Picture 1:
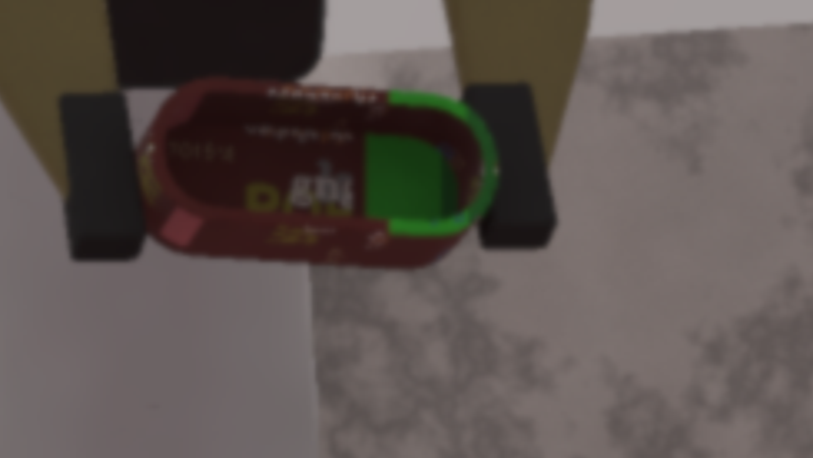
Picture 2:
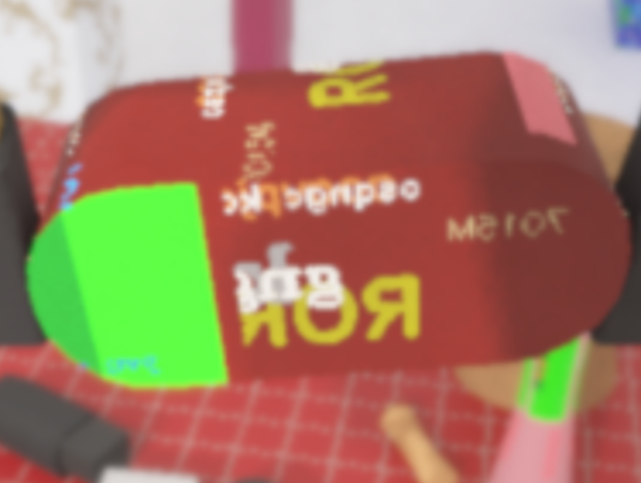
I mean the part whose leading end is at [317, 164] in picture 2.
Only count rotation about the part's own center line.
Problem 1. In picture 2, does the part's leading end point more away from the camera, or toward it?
Away
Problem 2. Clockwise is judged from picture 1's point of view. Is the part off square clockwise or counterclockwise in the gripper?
Clockwise
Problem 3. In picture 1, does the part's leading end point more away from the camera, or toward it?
Toward
